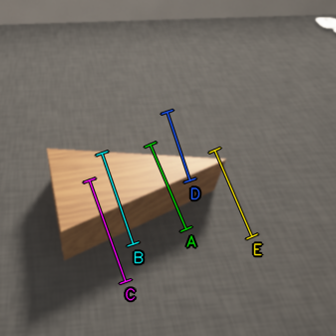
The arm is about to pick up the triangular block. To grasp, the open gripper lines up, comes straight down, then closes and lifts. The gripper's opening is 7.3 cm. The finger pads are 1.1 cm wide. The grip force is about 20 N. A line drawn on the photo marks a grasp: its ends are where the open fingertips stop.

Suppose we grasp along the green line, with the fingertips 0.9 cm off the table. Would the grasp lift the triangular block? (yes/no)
yes
